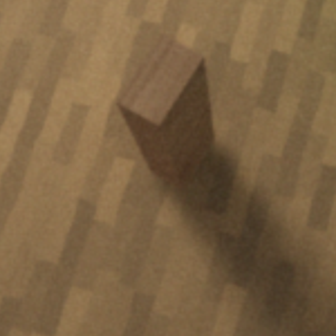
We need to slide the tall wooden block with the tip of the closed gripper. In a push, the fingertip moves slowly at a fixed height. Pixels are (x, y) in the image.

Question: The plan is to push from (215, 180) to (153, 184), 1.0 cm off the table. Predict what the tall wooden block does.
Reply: It slides, and turns clockwise by about 40° (seen from above).
